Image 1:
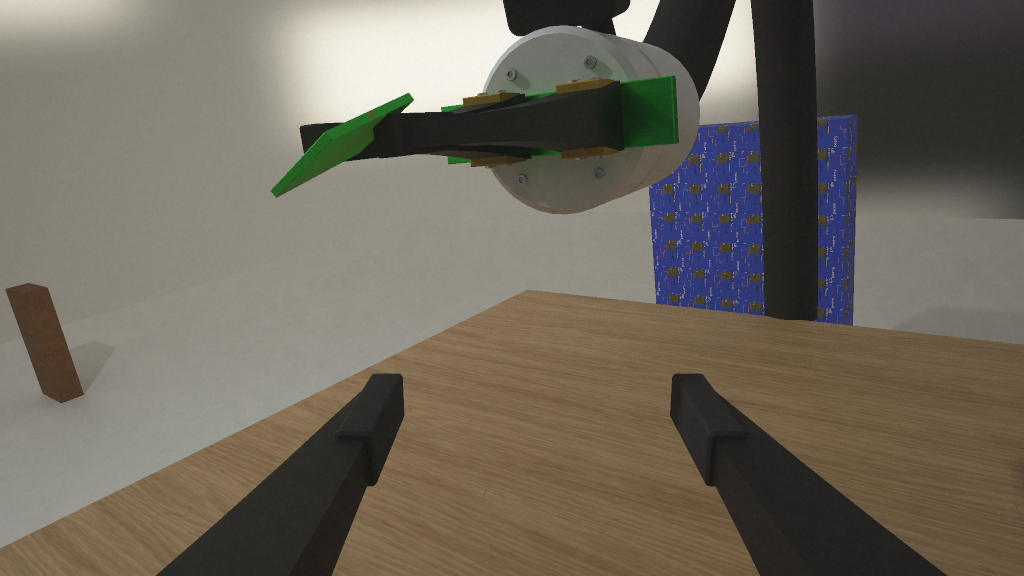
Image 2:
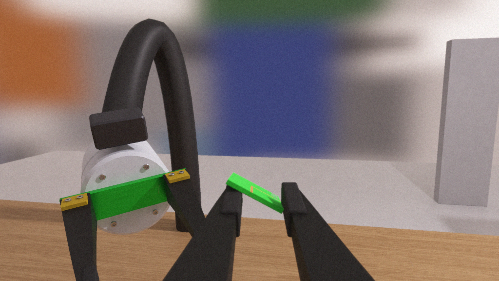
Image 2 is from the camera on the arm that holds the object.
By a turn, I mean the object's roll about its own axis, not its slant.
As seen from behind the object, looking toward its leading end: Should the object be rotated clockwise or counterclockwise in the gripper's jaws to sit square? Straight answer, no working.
Counterclockwise

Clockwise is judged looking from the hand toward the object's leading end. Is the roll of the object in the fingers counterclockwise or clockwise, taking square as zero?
Clockwise

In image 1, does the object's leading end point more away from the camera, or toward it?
Toward

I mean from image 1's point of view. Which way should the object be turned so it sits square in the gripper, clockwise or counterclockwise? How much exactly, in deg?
Clockwise, 28 degrees

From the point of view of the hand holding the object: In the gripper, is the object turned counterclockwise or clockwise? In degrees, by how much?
Clockwise, 28 degrees
